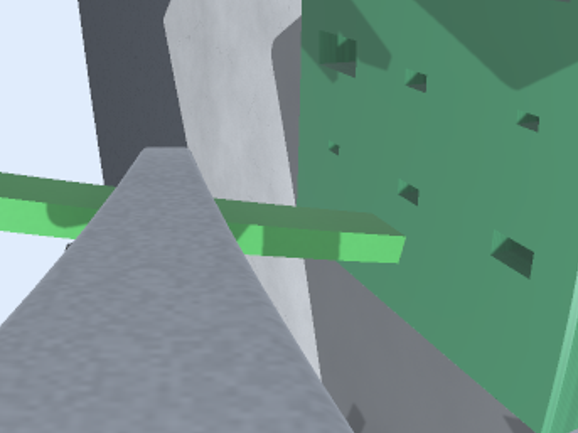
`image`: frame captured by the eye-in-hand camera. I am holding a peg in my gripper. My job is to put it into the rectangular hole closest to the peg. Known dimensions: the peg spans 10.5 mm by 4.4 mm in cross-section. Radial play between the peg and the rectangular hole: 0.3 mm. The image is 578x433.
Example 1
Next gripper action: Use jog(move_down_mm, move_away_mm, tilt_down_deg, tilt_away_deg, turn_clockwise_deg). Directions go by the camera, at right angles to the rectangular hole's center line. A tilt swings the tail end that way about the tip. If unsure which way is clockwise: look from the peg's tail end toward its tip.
jog(7.0, -0.3, 11, 6, 0)
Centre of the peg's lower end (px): (386, 237)
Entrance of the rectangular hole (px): (511, 253)
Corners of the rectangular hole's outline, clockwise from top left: (493, 229), (534, 252), (529, 279), (490, 255)
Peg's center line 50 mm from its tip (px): (71, 209)
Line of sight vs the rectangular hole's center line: 51 degrees
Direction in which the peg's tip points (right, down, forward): [0.93, 0.15, 0.32]
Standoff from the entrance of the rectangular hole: 24.0 mm
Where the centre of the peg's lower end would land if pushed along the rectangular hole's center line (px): (502, 214)
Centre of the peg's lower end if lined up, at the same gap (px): (395, 280)
